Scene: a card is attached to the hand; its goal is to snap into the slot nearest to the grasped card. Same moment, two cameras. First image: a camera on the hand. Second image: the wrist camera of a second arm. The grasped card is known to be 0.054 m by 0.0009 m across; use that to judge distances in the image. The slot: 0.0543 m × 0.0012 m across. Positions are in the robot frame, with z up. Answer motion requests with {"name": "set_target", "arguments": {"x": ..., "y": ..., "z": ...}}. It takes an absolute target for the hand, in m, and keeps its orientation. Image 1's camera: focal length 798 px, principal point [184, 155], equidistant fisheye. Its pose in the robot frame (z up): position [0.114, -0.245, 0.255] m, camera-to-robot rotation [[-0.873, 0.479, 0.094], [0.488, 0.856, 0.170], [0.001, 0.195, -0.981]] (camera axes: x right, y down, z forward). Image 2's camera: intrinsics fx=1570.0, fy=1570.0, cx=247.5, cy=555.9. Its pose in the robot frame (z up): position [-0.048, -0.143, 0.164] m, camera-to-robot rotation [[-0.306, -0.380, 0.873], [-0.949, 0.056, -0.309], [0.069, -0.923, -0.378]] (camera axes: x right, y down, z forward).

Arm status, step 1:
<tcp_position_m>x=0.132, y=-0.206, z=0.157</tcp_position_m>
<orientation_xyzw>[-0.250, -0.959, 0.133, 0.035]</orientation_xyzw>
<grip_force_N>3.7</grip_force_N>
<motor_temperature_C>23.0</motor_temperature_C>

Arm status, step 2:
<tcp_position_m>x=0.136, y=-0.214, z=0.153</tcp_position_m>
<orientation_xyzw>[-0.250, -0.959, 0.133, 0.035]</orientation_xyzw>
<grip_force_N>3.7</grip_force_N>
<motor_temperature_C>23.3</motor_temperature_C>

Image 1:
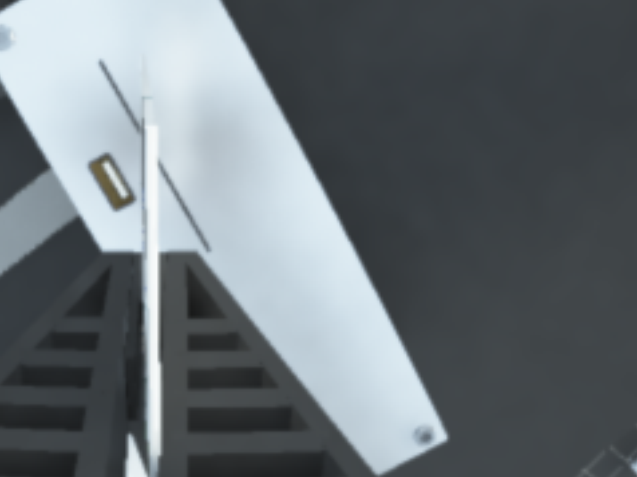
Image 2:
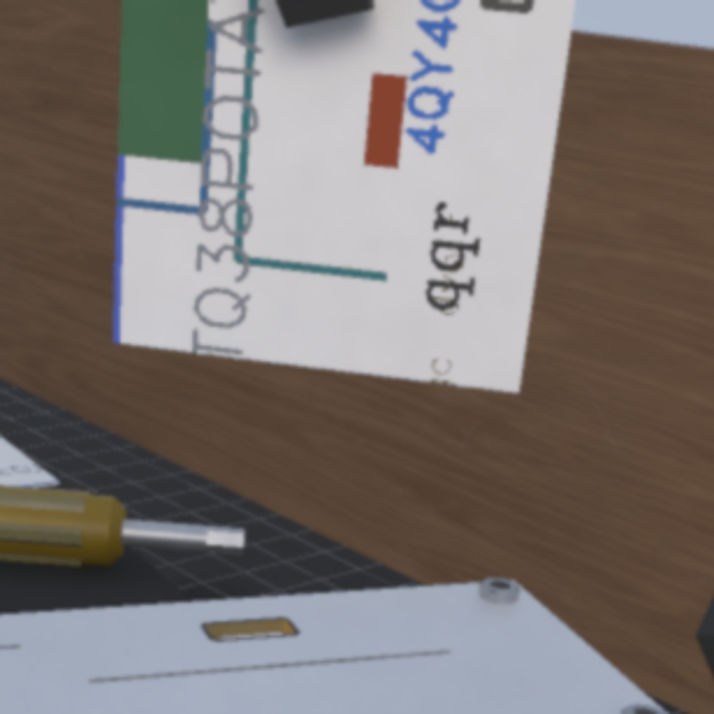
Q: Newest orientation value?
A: [-0.250, -0.959, 0.133, 0.035]

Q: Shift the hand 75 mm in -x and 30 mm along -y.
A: {"name": "set_target", "arguments": {"x": 0.061, "y": -0.244, "z": 0.153}}

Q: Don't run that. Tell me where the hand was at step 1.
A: x=0.132, y=-0.206, z=0.157

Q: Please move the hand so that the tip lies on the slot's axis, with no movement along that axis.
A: {"name": "set_target", "arguments": {"x": 0.136, "y": -0.213, "z": 0.153}}
